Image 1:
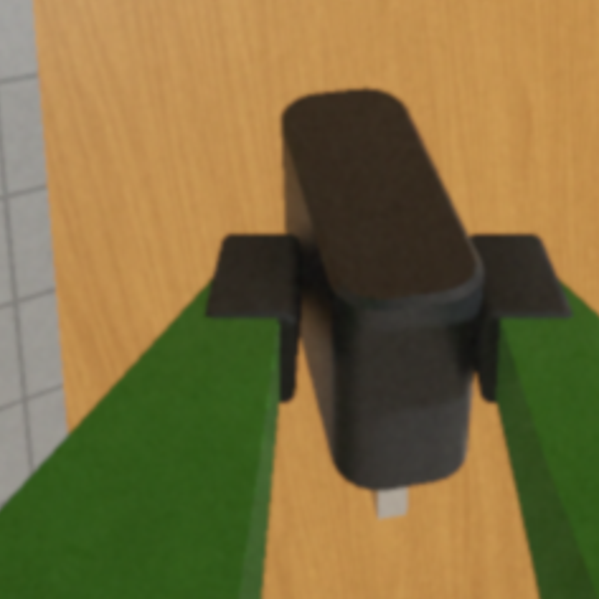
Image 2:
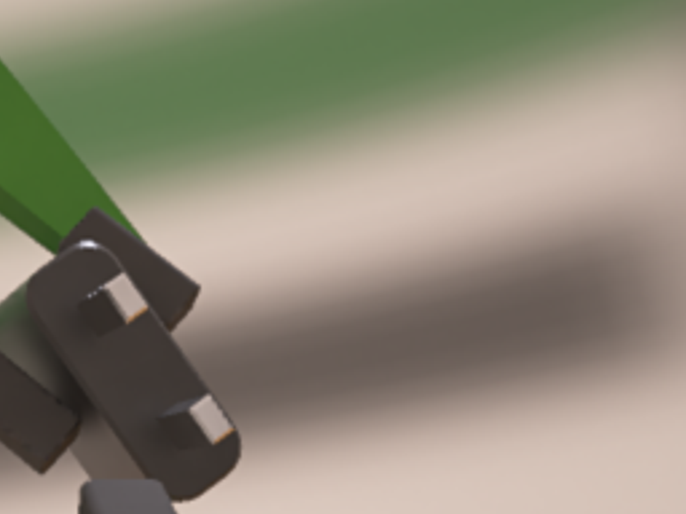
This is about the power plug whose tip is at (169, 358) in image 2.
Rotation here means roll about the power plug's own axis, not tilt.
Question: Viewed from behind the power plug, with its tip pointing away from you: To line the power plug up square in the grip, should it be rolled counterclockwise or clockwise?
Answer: Clockwise
